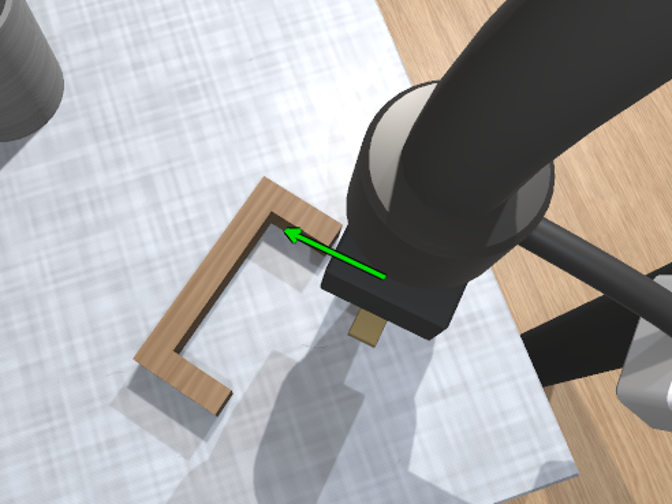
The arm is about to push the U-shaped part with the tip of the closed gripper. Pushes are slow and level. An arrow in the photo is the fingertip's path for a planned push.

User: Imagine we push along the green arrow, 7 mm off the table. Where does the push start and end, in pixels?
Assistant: From [383, 277] to [287, 231]

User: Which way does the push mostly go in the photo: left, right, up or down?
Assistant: left

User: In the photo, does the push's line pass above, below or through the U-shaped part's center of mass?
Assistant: Above it

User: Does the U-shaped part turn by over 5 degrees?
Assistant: Yes
